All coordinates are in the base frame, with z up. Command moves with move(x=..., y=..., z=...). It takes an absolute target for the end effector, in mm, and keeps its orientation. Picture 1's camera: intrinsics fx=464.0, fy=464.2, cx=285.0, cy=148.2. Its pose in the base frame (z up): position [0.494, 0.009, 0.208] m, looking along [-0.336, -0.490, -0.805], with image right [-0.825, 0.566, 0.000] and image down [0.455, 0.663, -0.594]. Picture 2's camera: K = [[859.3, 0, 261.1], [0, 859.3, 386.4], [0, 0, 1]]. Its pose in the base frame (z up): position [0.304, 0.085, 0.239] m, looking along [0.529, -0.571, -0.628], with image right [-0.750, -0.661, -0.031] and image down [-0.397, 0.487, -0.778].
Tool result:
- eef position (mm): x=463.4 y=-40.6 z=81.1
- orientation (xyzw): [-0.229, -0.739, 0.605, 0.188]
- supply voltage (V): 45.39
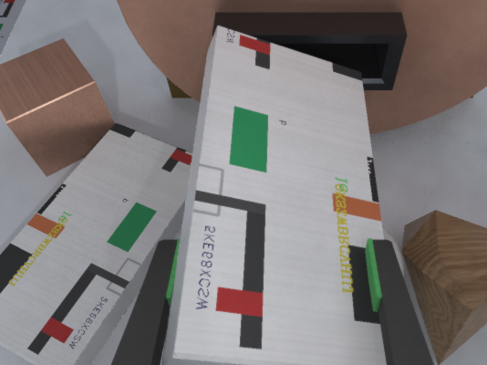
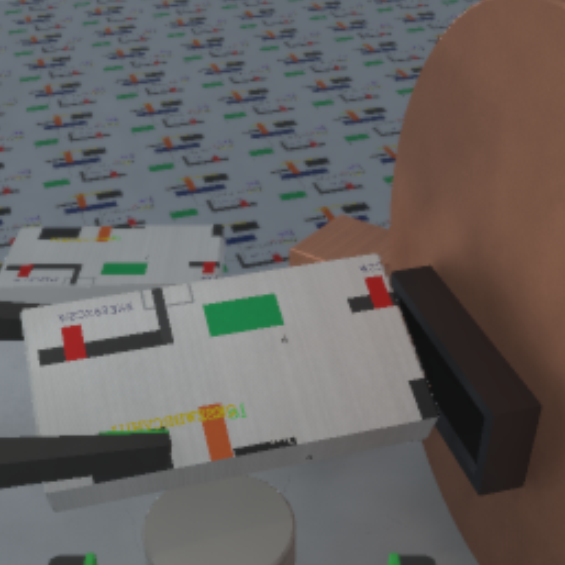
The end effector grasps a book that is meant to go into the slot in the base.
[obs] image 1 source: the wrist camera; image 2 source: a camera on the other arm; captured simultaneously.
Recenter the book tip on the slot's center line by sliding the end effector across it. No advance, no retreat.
move(x=455.8, y=-35.4, z=73.8)
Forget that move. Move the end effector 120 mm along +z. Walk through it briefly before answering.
Now at x=463.4 y=-40.6 z=81.1
Move by x=0.0 y=0.0 z=120.0
x: 463.4 + 0.0 = 463.4
y: -40.6 + 0.0 = -40.6
z: 81.1 + 120.0 = 201.1
Answer: move(x=463.4, y=-40.6, z=201.1)
